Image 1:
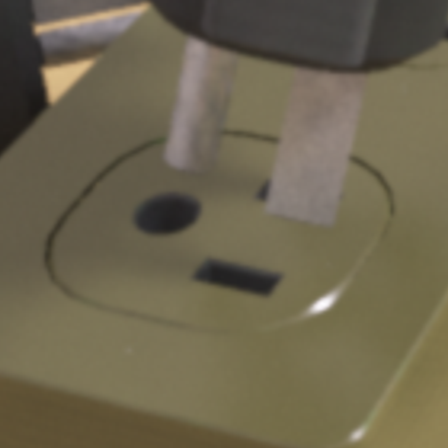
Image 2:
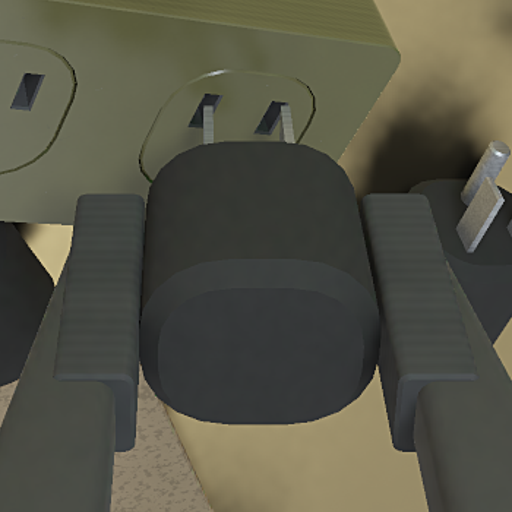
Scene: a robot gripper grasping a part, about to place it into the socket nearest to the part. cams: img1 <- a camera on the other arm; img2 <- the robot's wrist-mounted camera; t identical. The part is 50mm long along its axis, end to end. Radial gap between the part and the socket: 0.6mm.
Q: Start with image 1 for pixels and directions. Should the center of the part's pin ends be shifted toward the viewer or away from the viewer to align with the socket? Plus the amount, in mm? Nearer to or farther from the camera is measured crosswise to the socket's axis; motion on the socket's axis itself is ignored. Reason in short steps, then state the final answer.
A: Image 1: tip at [251, 178], socket at [220, 225]
Image 2: tip at [245, 147], socket at [227, 135]
Let g be the gap along the axis, d the offset away from image 1's camera, and s the offset to the right in image 1
s ≈ 3.5 mm
In image 1 it looks 3.8 mm out along the axis: 0.79 g + 0.61 d - 0.01 s = 3.8
In image 2 it looks 2.3 mm across the axis (right is positive): -1.0 d + 0.02 s = 2.3
Solving: g = 6.6 mm, d = -2.2 mm
Answer: 2.2 mm away
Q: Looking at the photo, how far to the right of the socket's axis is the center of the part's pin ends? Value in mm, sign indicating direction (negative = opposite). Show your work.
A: Tip at [251, 178], socket at [220, 225]
Gap along the axis ≈ 6.6 mm
Pushed straight in, it lands at [259, 233]
Its miss has a component of 37.3 px to the right
Scale that way ≈ 10.62 px/mm
Offset = 37.3 / 10.62 = 3.5 mm
Answer: 3.5
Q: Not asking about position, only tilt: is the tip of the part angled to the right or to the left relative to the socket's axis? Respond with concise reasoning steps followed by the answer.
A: Tip at [251, 178]
10 mm back along its center line: [272, 81]
If it were straight, that would be at [238, 90]
The difference has a component of 34.9 px to the right
At about 11.08 px/mm, that's 34.9 / 11.08 = 3.1 mm
Its rear end leans asin(3.1 / 10) = 18° that way, so its tip points to the left
Answer: left
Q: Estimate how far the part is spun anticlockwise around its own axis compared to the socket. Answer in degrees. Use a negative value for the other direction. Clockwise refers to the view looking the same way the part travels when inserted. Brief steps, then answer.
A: Across its tip, its midline runs from [165, 159] to [337, 197]
Matched to the socket, that would run from [175, 148] to [330, 208]
So it's rolled about 20° anticlockwise
Answer: 20
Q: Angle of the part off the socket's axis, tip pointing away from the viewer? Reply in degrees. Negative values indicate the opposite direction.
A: -9
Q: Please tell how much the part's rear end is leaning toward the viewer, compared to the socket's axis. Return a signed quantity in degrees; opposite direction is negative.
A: -9
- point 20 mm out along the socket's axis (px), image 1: [193, 51]
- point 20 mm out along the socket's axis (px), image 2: [256, 226]
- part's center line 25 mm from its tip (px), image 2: [252, 239]
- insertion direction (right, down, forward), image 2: [-0.22, -0.65, 0.73]
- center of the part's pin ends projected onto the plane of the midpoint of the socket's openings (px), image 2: [236, 118]
